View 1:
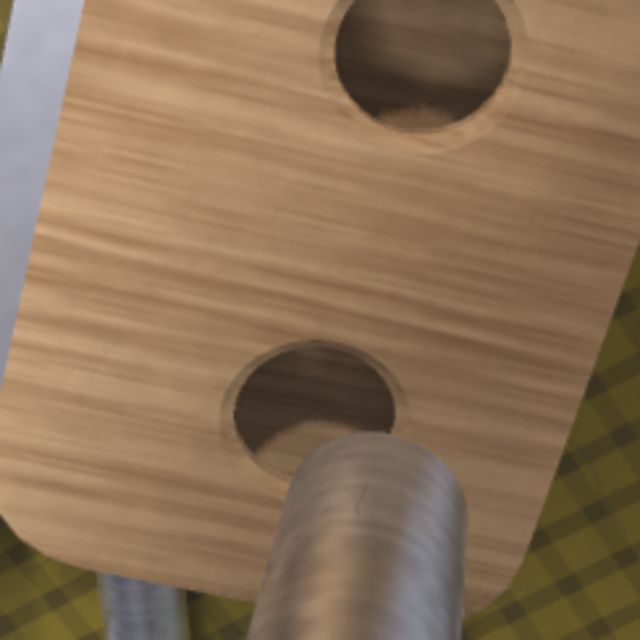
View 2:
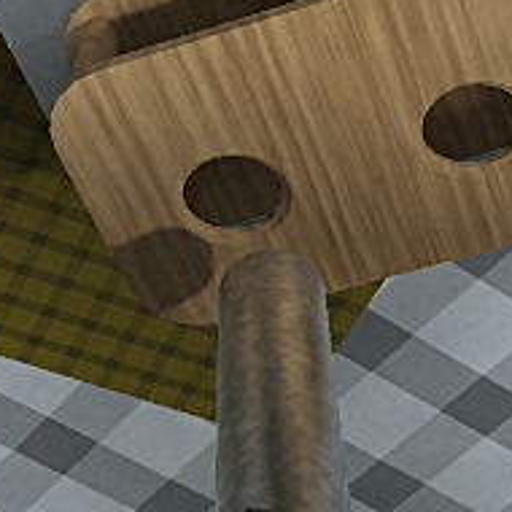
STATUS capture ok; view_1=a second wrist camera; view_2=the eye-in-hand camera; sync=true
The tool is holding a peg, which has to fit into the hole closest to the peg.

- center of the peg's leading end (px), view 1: [376, 513]
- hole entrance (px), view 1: [315, 424]
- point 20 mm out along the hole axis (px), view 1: [318, 624]
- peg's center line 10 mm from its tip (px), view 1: [359, 615]
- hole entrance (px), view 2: [232, 200]
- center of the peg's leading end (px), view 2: [271, 295]
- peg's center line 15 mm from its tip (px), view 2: [276, 393]
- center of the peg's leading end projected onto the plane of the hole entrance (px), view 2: [265, 212]
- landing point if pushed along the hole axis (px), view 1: [367, 398]
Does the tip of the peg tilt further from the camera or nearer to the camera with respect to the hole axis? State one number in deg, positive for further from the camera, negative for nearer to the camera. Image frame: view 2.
9.6
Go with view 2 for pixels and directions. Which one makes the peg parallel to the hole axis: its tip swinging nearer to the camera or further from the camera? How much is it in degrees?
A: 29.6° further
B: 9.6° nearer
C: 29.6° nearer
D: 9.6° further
B
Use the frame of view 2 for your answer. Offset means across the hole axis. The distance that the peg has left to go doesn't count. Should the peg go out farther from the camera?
No
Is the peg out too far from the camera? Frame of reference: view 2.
Yes
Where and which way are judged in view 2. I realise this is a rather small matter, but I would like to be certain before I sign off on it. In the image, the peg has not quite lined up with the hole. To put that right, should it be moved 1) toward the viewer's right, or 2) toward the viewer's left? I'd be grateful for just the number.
2
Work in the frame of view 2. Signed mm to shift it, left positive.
3.8 mm
